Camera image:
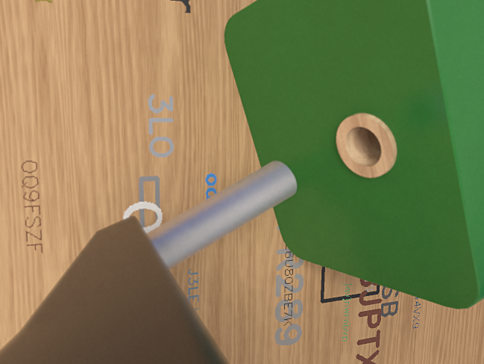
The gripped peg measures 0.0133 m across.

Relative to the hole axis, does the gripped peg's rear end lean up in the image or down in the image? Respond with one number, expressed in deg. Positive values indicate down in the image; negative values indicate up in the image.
4
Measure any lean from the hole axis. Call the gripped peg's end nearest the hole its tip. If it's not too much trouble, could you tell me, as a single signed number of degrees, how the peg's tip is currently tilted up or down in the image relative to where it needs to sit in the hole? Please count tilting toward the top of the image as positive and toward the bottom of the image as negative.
+4°
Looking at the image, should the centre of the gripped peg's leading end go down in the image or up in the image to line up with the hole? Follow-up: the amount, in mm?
Down, 2.1 mm
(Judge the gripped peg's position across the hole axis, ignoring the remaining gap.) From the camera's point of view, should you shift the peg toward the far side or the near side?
The near side
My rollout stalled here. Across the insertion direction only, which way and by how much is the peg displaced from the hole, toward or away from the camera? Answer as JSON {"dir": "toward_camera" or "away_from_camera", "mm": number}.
{"dir": "away_from_camera", "mm": 4.4}
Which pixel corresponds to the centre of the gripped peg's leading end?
(282, 178)
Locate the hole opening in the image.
(362, 147)
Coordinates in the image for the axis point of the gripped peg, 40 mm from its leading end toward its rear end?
(184, 235)
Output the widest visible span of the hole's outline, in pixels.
43 px
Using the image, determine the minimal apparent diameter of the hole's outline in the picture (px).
33 px
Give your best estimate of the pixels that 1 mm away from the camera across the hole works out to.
2.3
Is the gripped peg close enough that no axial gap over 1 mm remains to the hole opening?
No
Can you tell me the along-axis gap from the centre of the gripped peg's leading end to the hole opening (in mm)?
30.4 mm
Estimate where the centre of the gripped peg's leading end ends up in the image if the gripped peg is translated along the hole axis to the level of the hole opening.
(351, 145)
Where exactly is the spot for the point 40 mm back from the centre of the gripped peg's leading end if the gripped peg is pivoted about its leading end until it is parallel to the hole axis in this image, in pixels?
(180, 226)
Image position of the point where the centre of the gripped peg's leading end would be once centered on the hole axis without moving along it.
(291, 180)
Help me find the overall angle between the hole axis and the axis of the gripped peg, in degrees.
4°
